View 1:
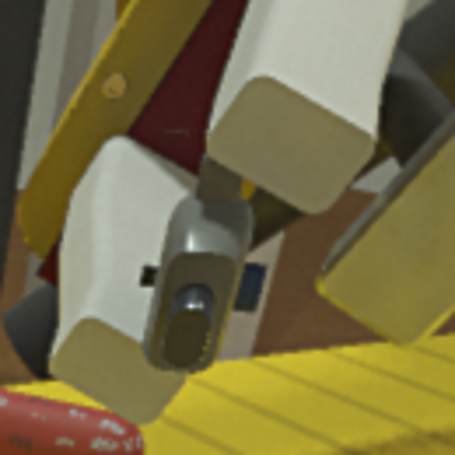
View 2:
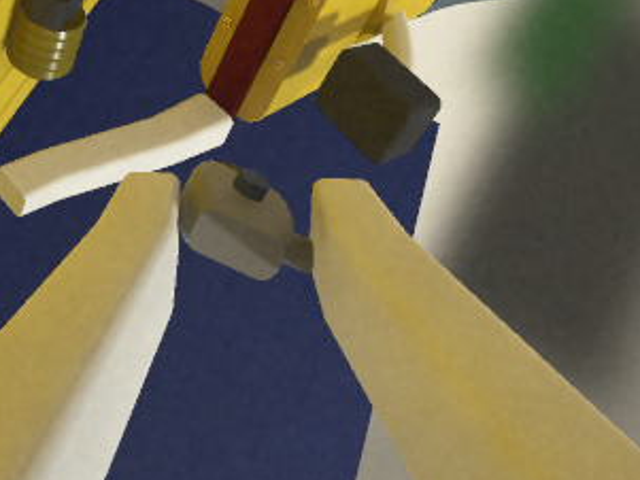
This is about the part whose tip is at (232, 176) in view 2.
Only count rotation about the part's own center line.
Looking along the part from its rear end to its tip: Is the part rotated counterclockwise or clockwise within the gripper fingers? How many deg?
Clockwise, 24.3°
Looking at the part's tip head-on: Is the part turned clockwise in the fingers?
No
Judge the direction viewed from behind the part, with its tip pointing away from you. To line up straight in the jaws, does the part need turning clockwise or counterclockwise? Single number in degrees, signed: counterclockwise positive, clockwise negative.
+24.3
